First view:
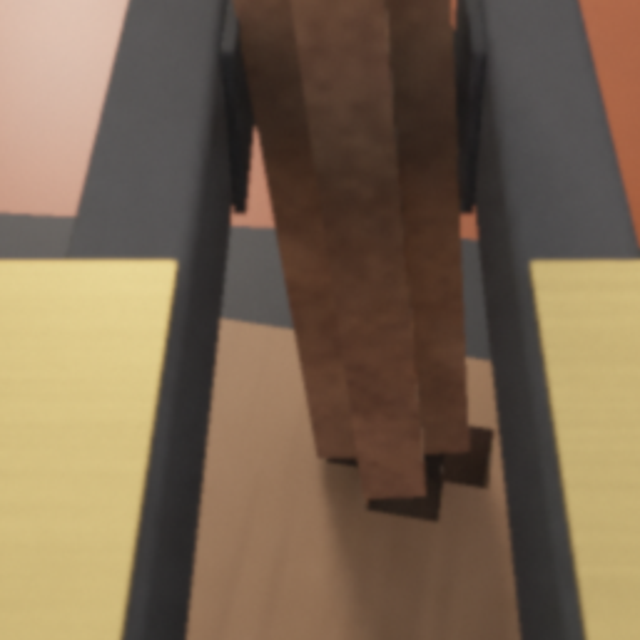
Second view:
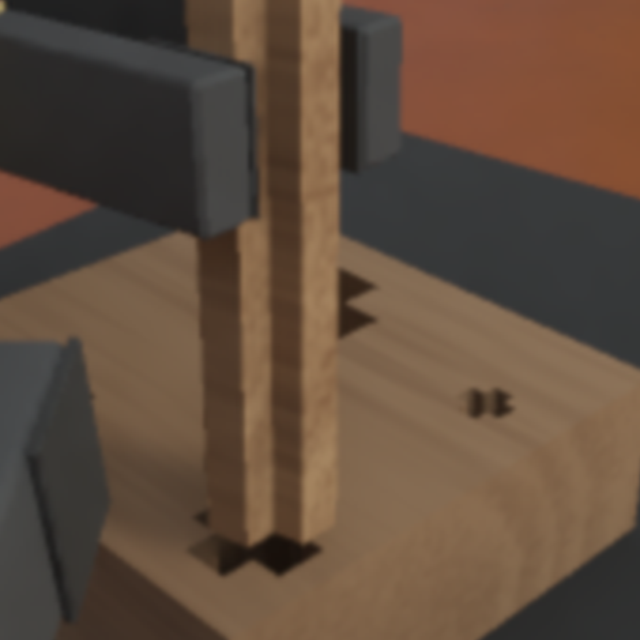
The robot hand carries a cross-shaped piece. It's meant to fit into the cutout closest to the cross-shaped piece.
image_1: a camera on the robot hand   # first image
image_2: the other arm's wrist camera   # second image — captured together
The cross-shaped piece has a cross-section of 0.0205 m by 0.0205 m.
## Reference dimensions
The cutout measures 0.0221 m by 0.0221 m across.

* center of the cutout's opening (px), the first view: (411, 445)
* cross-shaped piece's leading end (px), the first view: (392, 428)
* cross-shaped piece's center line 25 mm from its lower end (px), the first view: (380, 315)
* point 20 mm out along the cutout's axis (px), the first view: (423, 351)
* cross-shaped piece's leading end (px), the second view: (270, 513)
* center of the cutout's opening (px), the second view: (257, 533)
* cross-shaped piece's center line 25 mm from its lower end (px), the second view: (268, 373)
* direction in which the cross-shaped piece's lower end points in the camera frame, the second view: [-0.03, 0.89, 0.45]
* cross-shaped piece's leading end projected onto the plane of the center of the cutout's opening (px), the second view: (271, 526)
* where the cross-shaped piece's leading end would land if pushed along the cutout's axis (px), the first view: (391, 440)
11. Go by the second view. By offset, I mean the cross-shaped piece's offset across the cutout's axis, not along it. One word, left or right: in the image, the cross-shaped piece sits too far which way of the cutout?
right
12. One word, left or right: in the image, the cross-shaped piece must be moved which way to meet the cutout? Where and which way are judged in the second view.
left
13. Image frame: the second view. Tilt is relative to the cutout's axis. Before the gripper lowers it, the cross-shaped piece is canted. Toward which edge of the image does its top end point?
Right
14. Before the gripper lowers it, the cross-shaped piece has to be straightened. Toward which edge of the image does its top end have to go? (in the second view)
Left
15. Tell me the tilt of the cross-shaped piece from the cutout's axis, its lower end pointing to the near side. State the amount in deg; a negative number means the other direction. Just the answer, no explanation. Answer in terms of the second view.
8
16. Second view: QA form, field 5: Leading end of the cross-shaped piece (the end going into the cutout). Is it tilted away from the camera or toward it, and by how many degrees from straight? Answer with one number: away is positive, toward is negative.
-8°
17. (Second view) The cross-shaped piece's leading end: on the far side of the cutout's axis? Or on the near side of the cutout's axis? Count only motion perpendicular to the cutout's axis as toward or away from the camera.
far side
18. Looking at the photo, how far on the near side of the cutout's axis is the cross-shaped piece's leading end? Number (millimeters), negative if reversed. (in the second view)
-2
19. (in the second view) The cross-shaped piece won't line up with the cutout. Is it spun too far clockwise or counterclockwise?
It's spun 9° too far counterclockwise.
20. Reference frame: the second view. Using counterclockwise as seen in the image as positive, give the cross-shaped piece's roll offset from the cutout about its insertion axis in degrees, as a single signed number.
9
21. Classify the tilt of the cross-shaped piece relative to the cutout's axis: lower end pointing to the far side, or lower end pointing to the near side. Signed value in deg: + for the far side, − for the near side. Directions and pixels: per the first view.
4
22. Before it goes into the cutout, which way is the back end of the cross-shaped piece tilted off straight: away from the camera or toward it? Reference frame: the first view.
The back end is tilted 4° toward the camera.
